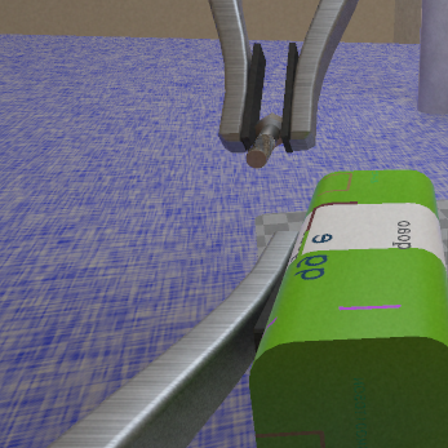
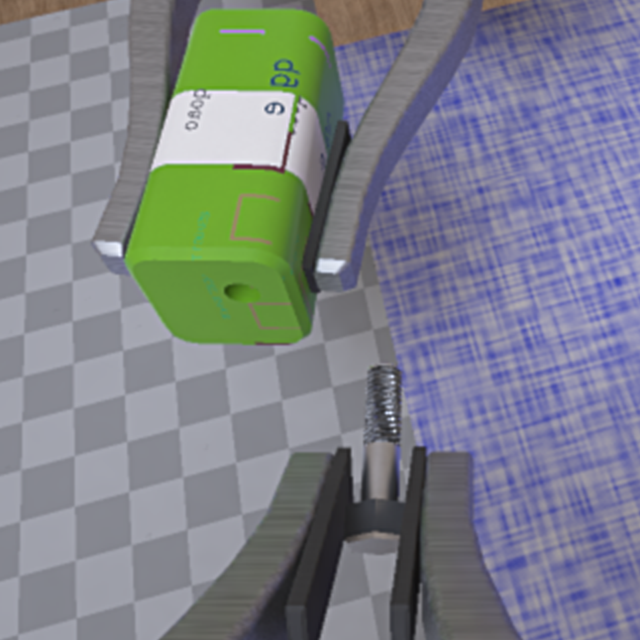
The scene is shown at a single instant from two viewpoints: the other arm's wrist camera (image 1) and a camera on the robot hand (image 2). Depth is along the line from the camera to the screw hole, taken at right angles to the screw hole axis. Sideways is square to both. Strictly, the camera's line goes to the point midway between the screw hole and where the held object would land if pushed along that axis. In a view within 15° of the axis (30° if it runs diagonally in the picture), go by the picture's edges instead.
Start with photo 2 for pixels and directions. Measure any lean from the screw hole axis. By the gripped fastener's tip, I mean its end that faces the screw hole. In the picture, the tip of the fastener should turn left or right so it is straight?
right

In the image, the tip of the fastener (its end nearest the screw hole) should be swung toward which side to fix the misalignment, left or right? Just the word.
right

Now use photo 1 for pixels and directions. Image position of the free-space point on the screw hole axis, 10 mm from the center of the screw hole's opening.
(359, 197)

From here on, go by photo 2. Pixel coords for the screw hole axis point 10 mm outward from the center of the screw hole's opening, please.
(232, 341)

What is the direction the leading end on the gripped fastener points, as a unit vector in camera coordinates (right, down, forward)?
[-0.03, -0.84, 0.54]

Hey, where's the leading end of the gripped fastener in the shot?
(385, 370)

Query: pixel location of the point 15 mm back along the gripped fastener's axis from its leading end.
(381, 457)

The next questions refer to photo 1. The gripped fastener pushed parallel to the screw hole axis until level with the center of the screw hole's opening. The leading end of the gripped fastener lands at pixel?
(236, 187)

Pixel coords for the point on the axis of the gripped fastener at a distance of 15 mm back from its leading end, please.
(266, 141)

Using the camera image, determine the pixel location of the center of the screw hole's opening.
(356, 213)

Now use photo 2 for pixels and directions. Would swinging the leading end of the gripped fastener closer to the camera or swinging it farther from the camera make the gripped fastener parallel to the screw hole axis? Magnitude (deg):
1° closer

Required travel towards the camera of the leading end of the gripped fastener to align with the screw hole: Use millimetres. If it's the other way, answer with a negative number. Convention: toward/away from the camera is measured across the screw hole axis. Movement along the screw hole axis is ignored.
-14.7

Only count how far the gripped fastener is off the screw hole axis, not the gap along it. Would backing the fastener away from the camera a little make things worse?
No

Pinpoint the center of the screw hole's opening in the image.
(242, 293)

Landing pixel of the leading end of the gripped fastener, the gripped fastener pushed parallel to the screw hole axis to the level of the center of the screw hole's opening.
(393, 271)

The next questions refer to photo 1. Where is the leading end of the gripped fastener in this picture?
(256, 159)

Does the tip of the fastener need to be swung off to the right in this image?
No.

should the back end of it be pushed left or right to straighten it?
right

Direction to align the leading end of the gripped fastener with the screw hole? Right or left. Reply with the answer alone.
right

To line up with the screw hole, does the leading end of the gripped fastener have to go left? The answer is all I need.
no
